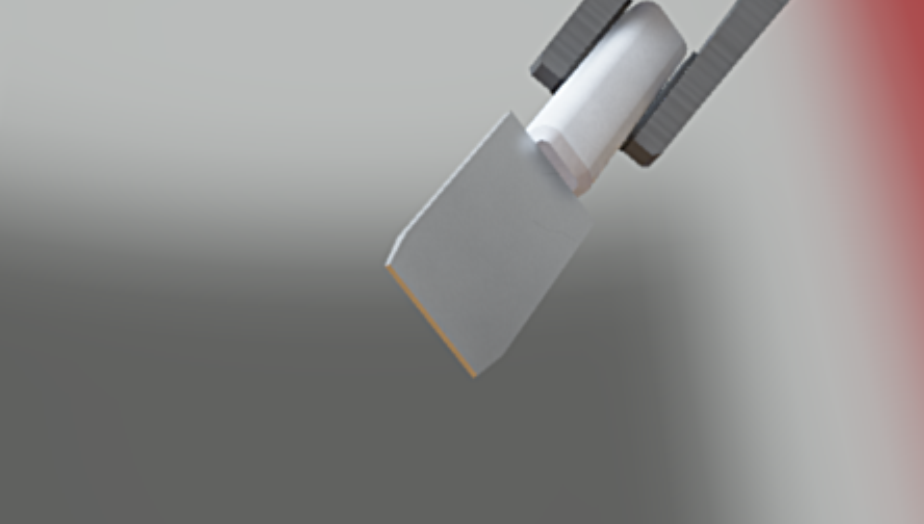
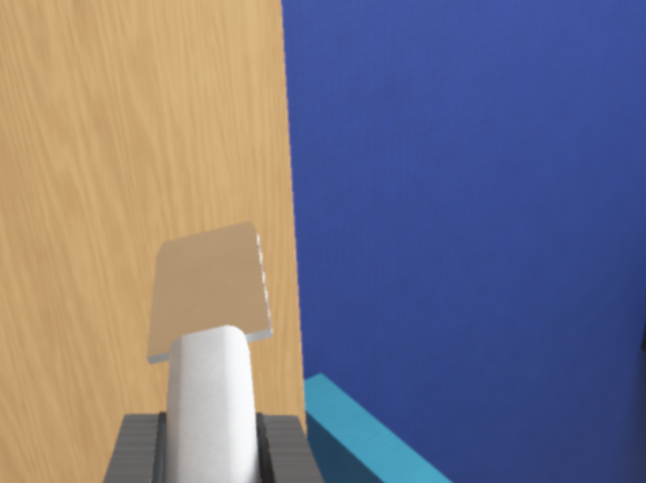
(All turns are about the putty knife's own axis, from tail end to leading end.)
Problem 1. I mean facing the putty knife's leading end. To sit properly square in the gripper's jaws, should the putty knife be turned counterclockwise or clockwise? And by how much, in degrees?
15° counterclockwise

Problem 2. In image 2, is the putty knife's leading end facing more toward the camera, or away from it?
Away
